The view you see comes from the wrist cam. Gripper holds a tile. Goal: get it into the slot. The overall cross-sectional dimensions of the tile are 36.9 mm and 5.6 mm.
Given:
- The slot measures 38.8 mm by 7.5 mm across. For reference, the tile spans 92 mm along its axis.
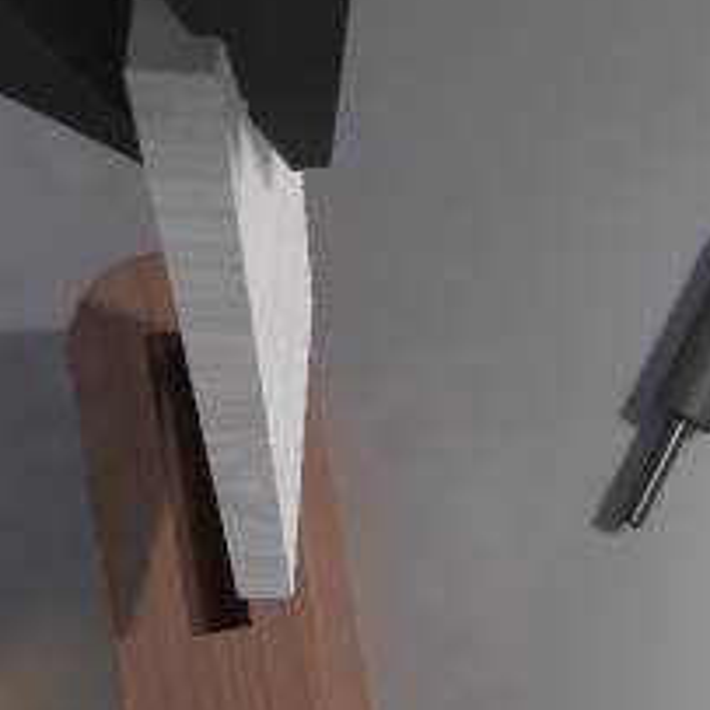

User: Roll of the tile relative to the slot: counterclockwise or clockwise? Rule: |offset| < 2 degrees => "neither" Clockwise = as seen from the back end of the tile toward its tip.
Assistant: clockwise

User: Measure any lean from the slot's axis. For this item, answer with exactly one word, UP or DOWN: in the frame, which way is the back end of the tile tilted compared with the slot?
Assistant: UP

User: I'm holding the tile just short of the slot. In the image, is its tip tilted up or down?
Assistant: Down

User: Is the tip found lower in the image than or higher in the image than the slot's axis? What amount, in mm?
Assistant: higher, 0.9 mm

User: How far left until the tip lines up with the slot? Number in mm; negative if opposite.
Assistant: +13.8

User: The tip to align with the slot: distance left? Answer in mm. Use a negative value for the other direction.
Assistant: +13.8

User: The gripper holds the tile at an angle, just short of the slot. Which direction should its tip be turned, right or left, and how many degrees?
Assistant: Right, 4.2 degrees
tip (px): [277, 443]
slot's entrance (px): [197, 479]
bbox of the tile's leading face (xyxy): [238, 300, 312, 599]
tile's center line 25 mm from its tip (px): [262, 335]
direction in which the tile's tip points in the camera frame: [-0.15, 0.44, 0.89]

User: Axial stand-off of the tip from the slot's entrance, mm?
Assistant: Can't tell exactly from nearly end-on: about 9 to 34 mm. A look from the side would settle it.
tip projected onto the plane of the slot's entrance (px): [308, 473]
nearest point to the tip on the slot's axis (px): [151, 450]
